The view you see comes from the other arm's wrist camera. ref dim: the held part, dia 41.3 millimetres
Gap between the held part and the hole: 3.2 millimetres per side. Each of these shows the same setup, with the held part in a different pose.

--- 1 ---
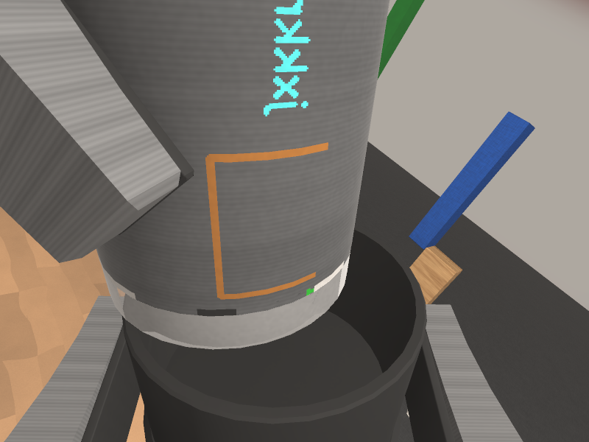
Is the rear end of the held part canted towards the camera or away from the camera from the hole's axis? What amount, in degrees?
0°

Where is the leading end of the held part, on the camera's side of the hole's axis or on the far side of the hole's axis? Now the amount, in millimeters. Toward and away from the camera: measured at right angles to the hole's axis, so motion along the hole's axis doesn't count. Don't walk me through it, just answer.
Far side, 4 mm

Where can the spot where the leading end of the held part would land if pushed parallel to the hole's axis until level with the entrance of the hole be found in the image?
(233, 265)

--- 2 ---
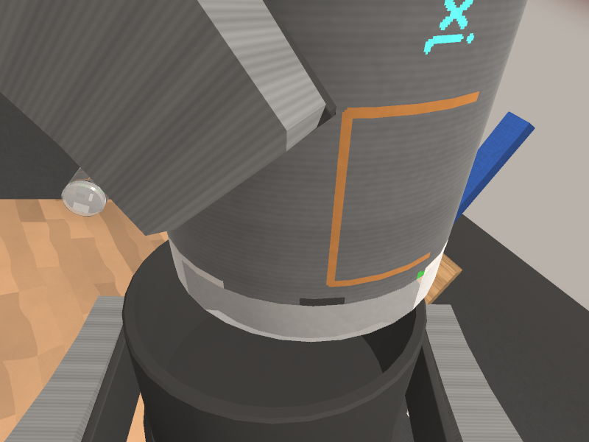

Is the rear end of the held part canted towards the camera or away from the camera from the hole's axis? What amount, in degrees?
Towards, 4°

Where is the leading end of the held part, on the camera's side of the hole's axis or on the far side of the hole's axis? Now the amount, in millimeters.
0 mm

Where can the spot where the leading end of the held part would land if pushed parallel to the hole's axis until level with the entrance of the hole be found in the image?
(301, 280)

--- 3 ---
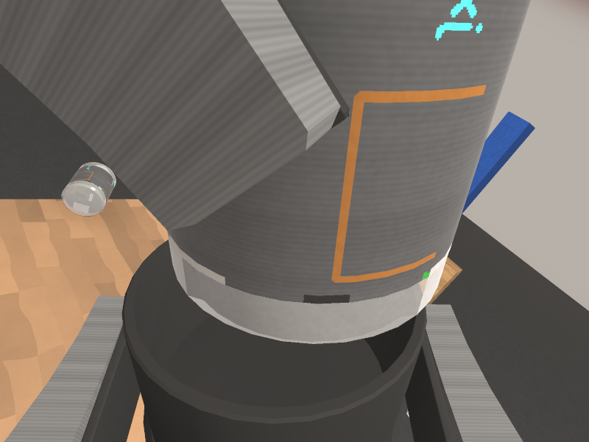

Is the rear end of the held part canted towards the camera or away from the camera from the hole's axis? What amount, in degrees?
0°

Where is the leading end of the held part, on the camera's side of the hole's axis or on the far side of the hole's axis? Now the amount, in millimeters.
Camera's side, 1 mm

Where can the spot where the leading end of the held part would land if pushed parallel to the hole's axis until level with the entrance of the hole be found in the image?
(302, 284)

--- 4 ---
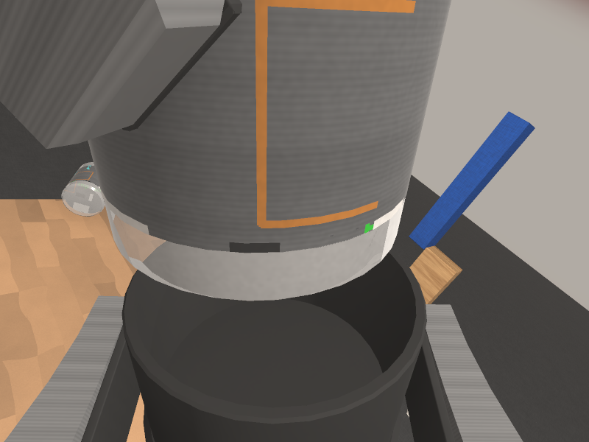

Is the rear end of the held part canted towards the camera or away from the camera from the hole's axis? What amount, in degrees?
0°

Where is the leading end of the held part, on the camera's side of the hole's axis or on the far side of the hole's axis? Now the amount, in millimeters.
Camera's side, 1 mm

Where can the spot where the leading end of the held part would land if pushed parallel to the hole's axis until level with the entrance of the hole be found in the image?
(260, 281)

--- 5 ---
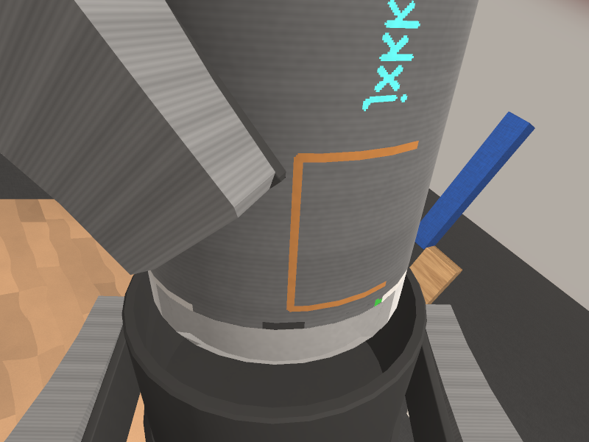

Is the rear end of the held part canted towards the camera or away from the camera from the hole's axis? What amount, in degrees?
0°

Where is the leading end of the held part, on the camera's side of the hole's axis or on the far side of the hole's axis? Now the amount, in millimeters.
0 mm

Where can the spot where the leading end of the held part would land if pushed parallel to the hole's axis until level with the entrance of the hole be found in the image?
(278, 278)

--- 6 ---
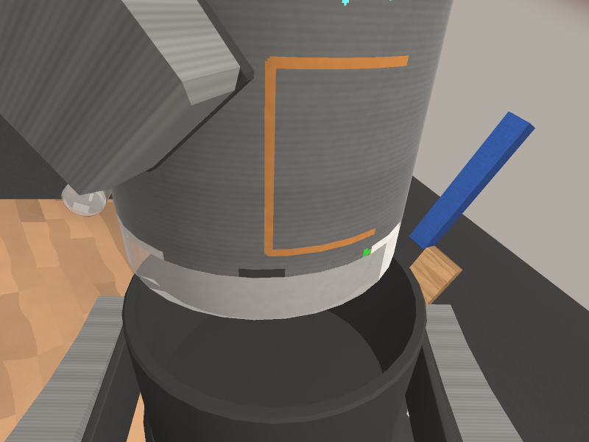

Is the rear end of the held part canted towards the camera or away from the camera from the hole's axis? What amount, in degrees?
0°

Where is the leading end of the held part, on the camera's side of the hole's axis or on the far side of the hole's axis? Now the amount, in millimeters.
0 mm

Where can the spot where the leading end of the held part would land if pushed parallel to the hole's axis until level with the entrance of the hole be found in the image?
(264, 277)

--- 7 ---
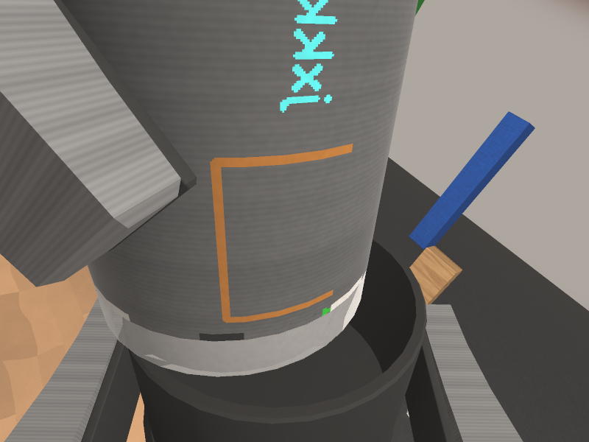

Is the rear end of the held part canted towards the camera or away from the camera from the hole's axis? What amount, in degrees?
0°

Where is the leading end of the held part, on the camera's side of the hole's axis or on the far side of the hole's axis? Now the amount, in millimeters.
Camera's side, 1 mm

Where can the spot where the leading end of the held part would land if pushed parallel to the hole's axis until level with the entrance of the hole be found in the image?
(238, 285)
